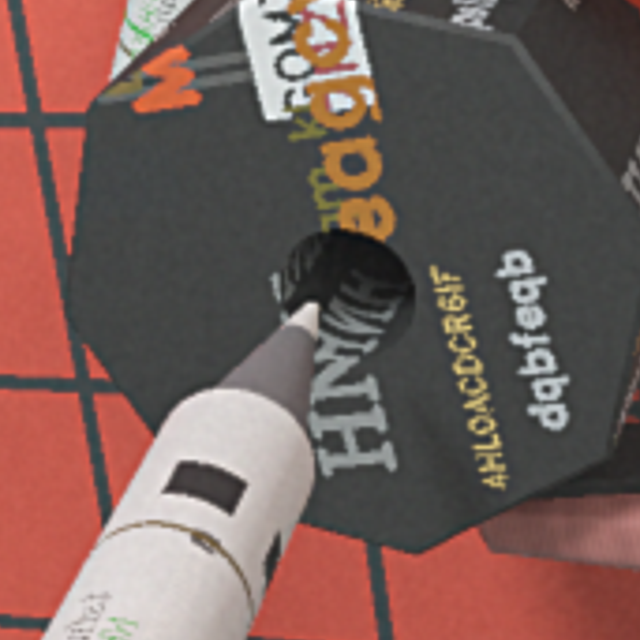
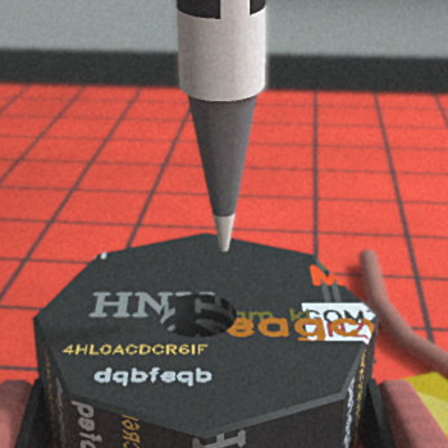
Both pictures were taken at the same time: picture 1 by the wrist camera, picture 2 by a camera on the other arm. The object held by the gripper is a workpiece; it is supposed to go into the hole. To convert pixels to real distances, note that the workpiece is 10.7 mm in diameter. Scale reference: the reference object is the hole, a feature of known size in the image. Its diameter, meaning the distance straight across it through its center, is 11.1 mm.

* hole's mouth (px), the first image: x=347, y=293
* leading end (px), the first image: x=312, y=309
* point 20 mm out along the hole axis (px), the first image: x=278, y=402
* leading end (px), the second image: x=224, y=249
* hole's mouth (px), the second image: x=198, y=314
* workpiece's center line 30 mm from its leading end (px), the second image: x=221, y=42
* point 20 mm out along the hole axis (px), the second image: x=197, y=190
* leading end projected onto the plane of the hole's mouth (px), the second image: x=223, y=319
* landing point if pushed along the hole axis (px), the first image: x=350, y=250
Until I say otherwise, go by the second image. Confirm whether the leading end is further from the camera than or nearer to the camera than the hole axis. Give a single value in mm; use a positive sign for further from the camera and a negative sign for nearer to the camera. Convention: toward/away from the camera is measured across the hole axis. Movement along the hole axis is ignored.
-1.1
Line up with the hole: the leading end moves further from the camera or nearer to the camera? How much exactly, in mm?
further, 1.1 mm
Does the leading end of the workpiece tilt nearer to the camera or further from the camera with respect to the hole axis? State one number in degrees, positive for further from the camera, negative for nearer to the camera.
3
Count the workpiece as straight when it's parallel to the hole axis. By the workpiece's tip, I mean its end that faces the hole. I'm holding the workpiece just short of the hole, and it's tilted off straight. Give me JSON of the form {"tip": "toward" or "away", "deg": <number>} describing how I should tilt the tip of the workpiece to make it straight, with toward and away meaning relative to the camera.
{"tip": "toward", "deg": 3}
